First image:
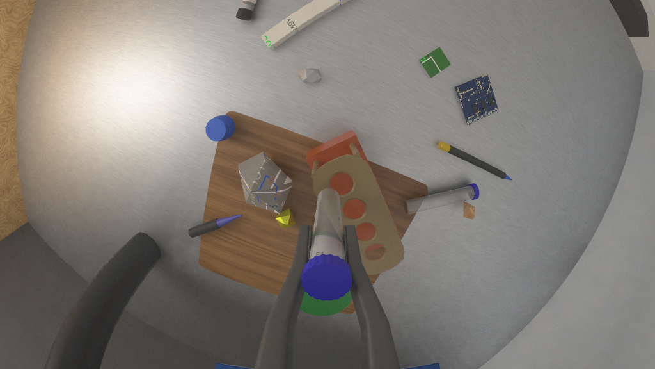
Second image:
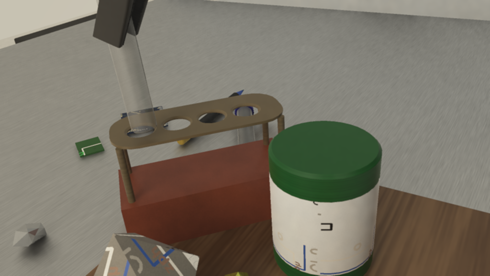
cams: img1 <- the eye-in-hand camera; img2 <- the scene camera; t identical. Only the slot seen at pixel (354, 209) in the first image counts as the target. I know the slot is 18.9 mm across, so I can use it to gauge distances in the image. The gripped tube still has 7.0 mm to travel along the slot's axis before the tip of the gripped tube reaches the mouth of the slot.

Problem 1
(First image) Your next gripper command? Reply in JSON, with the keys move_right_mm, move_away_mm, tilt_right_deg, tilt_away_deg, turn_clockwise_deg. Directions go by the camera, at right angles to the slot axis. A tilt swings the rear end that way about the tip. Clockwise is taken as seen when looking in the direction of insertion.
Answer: {"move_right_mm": 18.9, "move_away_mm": 16.9, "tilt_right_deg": 0, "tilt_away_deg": 2, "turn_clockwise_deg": 0}
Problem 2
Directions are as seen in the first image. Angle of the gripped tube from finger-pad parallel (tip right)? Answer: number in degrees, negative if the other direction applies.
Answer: 0.8
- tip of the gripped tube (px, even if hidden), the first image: (328, 197)
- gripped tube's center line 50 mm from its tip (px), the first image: (328, 228)
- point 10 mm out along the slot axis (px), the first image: (355, 215)
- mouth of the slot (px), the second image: (176, 122)
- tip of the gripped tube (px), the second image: (144, 128)
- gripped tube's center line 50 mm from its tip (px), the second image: (125, 53)
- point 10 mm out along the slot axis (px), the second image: (174, 109)
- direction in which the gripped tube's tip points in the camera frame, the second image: [0.11, 0.86, 0.49]
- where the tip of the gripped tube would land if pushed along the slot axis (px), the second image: (146, 137)
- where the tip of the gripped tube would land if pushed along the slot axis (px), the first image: (328, 194)
